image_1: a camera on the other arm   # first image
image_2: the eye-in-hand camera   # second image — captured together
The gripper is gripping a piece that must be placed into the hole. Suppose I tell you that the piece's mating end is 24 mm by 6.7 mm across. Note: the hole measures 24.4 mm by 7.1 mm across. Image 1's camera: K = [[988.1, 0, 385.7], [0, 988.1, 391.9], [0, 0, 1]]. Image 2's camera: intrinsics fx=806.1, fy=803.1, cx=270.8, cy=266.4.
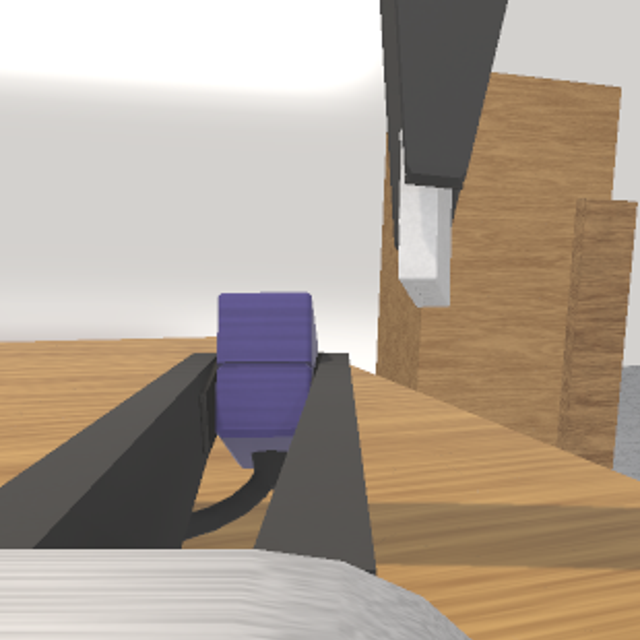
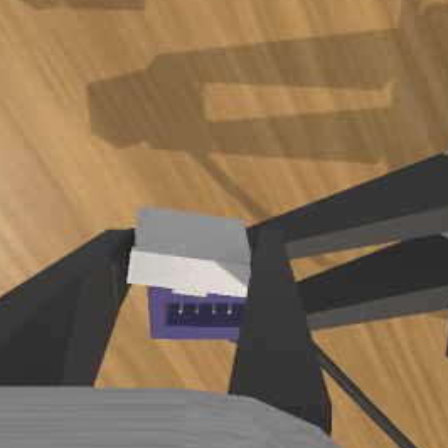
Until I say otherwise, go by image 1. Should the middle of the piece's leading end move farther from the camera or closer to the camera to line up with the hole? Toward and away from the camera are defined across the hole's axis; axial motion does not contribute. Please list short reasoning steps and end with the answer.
Image 1: leading end at (425, 294), hole at (272, 322)
Image 2: leading end at (189, 225), hole at (212, 315)
Let g be the gap along the axis, d the offset away from image 1's camera, and s the offset to the right in image 1
s ≈ 28.0 mm
In image 1 it looks 5.6 mm out along the axis: 0.95 g - 0.3 d + 0.02 s = 5.6
In image 2 it looks -8.1 mm across the axis (right is positive): -0.99 d - 0.14 s = -8.1
Solving: g = 6.6 mm, d = 4.2 mm
Answer: Closer

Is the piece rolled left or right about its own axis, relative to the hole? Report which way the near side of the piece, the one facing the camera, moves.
Left

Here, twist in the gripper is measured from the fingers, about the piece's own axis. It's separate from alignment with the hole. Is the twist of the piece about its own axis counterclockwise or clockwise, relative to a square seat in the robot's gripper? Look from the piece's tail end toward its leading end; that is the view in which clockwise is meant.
Clockwise

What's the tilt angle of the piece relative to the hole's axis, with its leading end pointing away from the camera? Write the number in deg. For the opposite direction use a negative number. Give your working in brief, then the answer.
Leading end at (425, 294)
20 mm back along its center line: (427, 190)
If it were straight, that would be at (422, 194)
The difference has a component of 5.5 px closer to the camera
At about 2.3 px/mm, that's 5.5 / 2.3 = 2.4 mm
Its tail end leans asin(2.4 / 20) = 7° that way, so its leading end points farther from the camera
Answer: 7

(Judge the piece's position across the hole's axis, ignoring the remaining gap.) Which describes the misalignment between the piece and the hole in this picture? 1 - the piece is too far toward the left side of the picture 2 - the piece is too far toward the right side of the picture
2
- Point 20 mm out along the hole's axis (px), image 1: (273, 218)
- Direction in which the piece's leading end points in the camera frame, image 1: [-0.03, 0.99, -0.12]
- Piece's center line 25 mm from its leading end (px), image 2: (192, 270)
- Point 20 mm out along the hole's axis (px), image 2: (207, 358)
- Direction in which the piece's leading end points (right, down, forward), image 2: [-0.12, -0.42, 0.90]
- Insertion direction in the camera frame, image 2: [0.00, -0.46, 0.89]
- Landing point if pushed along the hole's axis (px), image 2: (191, 214)
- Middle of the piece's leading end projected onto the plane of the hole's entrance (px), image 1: (426, 327)
